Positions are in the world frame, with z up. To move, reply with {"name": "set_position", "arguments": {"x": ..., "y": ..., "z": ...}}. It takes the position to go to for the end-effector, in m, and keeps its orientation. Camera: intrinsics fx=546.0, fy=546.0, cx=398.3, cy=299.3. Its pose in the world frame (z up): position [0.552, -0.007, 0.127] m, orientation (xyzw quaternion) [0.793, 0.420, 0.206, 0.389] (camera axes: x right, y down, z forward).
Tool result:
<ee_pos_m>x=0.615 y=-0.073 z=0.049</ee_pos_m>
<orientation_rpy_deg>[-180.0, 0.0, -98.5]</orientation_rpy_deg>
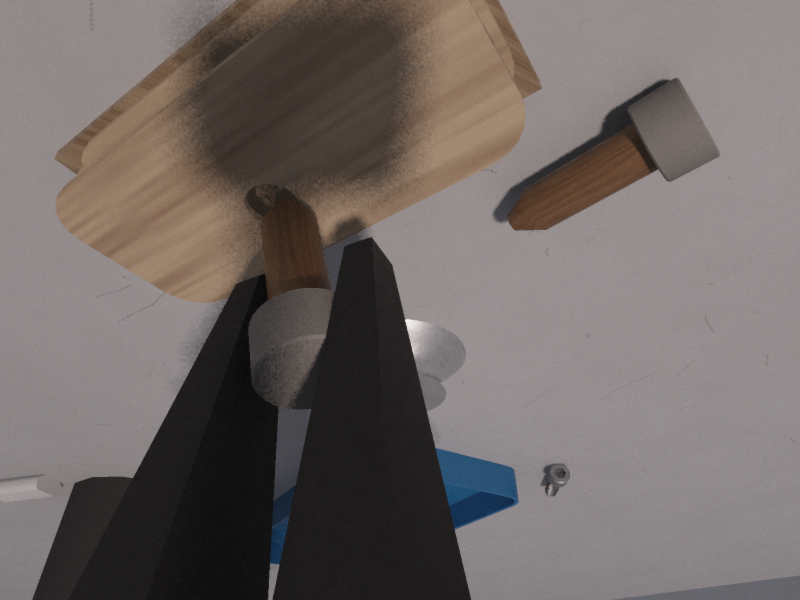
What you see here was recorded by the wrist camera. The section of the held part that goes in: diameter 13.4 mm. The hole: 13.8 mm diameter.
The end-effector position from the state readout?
x=0.615 y=-0.073 z=0.049
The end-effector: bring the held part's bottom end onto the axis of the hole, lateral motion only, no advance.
{"name": "set_position", "arguments": {"x": 0.613, "y": -0.076, "z": 0.049}}
